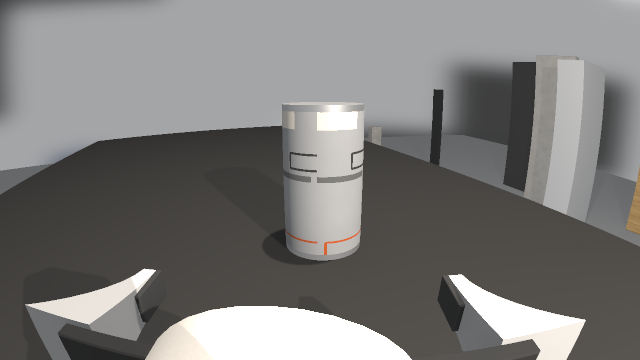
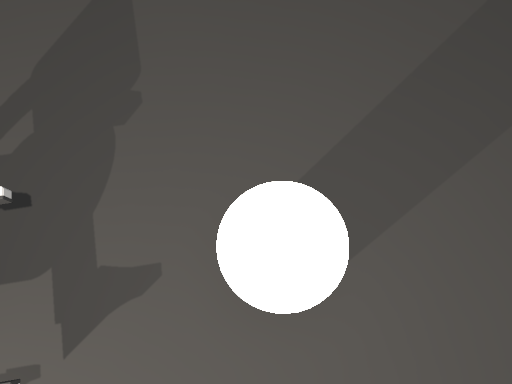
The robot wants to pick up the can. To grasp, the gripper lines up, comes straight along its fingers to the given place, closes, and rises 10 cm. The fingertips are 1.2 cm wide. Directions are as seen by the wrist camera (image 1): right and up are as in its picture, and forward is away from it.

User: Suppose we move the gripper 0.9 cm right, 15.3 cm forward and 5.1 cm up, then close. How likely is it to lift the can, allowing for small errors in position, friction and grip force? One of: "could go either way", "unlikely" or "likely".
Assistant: likely

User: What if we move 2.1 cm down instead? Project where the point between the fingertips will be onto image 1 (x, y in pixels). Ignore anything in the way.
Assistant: [298, 339]

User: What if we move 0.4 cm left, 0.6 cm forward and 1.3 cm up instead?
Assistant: [288, 255]
